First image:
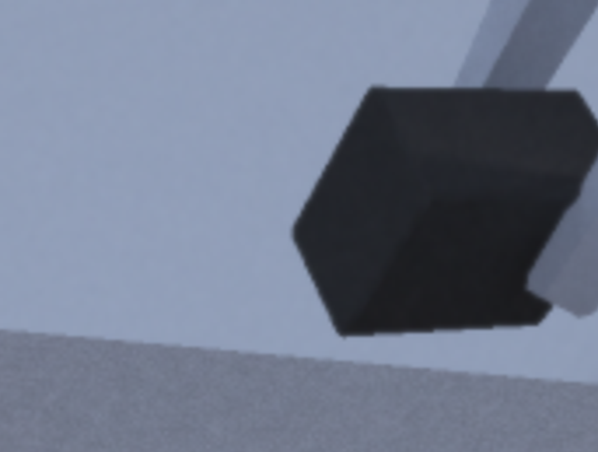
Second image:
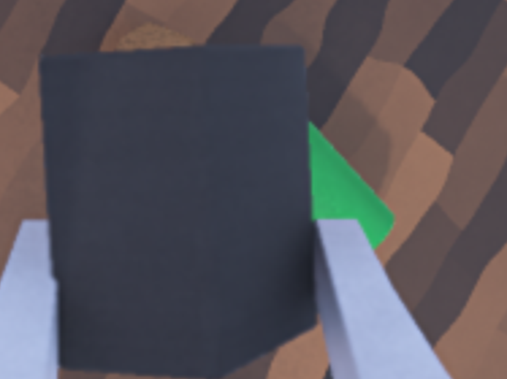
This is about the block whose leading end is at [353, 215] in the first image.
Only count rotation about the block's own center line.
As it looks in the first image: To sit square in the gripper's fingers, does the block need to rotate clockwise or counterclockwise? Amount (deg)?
counterclockwise, 30 deg
